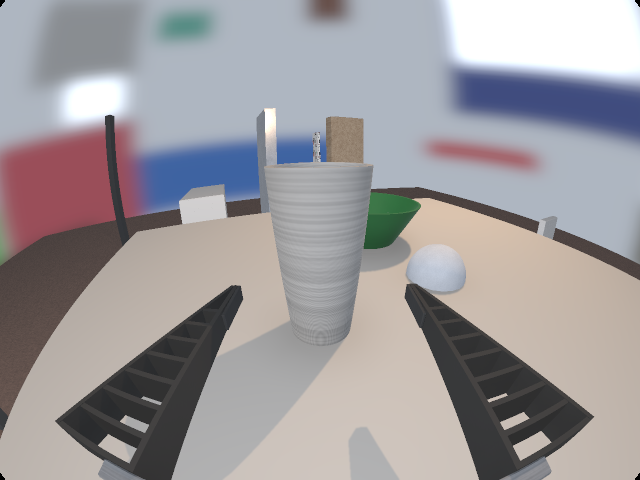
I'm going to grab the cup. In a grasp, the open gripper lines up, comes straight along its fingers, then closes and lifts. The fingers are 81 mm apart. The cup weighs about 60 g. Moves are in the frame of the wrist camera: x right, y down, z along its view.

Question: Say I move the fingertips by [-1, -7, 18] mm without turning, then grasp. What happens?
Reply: A finger catches its edge, and pushes it aside.
